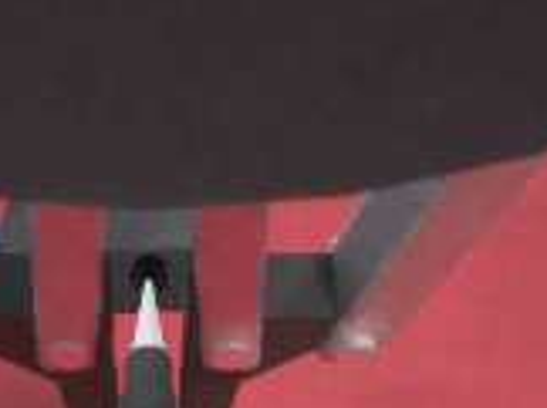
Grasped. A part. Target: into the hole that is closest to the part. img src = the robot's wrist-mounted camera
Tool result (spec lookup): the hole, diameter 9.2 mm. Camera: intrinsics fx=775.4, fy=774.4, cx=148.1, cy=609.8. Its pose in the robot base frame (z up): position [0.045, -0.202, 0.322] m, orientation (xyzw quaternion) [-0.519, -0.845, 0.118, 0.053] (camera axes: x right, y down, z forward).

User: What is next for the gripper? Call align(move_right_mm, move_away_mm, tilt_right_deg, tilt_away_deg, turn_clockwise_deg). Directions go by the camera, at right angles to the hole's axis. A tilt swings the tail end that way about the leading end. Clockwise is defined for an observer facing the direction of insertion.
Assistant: align(0.3, -0.3, 0, 0, 0)

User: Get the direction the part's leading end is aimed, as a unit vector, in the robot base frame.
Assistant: [-0.78, -0.42, -0.47]

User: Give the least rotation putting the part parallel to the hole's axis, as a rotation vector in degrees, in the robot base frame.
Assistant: [0, 0, 0]

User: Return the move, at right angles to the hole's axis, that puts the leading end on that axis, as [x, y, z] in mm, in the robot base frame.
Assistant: [-0.3, 0.3, 0.2]
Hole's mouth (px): (150, 275)
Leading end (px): (148, 283)
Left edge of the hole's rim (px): (128, 276)
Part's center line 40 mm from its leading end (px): (148, 382)
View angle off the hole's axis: 23.4°
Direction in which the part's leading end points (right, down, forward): [0.00, -0.73, 0.68]
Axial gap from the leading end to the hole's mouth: 2.9 mm
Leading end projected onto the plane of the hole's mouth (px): (148, 277)
